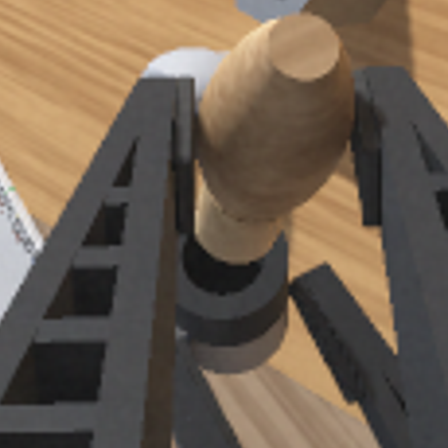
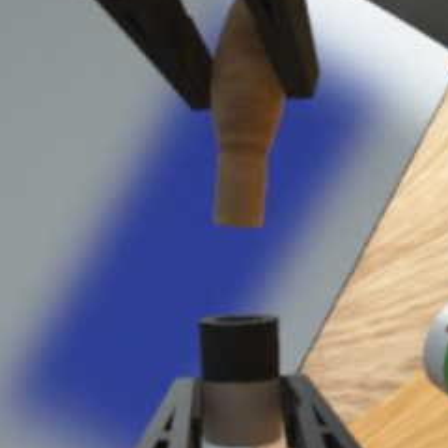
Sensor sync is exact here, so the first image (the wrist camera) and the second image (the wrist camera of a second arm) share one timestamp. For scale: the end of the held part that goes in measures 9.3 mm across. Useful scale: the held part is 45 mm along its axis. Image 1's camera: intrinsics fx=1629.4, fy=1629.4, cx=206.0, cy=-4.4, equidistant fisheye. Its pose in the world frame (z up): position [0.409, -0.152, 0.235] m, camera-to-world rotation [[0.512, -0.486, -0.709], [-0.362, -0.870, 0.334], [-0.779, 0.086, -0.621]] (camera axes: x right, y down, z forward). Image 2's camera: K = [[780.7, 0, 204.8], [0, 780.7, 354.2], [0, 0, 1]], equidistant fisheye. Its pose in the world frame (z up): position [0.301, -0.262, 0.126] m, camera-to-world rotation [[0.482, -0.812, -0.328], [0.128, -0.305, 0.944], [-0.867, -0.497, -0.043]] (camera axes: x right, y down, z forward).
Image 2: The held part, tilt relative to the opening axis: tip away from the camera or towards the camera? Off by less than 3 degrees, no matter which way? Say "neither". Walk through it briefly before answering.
If it were straight, the held part would be seen about 90° from end-on
It's seen about 85° from end-on
Its back end leans 90 - 85 = 5° towards the camera, so its tip points away from the camera
Answer: away
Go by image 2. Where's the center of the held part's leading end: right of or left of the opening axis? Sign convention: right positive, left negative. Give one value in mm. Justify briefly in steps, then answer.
Tip at (237, 225), opening at (238, 318)
Gap along the axis ≈ 18.3 mm
Pushed straight in, it lands at (241, 320)
Its miss has a component of 2.7 px right
Scale that way ≈ 5.17 px/mm
Offset = 2.7 / 5.17 = 0.5 mm
Answer: 0.5
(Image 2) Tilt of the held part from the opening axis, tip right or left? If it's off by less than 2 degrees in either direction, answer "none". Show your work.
Tip at (237, 225)
30 mm back along its center line: (249, 67)
If it were straight, that would be at (230, 69)
The difference has a component of 18.8 px right
At about 5.32 px/mm, that's 18.8 / 5.32 = 3.5 mm
Its back end leans asin(3.5 / 30) = 7° that way, so its tip points left
Answer: left
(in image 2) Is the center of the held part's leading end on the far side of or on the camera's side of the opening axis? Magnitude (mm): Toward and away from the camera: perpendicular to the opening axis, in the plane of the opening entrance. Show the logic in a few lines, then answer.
Image 2: tip at (237, 225), opening at (238, 318)
Image 1: tip at (236, 223), opening at (222, 256)
Let g be the gap along the axis, d the offset away from image 2's camera, and s the offset to the right in image 2
s ≈ 0.5 mm
In image 2 it looks 17.7 mm out along the axis: 0.99 g + 0.11 d = 17.7
In image 1 it looks 3.4 mm out along the axis: 0.34 g + 0.87 d + 0.35 s = 3.4
Solving: g = 18.3 mm, d = -3.4 mm
Answer: camera's side, 3.4 mm
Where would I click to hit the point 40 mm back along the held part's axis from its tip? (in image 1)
(294, 70)
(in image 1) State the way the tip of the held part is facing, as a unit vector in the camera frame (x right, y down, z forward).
[-0.11, 0.45, 0.89]
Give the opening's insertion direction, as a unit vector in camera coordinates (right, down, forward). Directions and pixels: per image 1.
[0.04, 0.49, 0.87]
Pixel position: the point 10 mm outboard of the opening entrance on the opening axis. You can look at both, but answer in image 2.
(236, 267)
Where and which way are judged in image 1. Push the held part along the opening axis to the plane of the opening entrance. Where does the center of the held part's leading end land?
(240, 279)
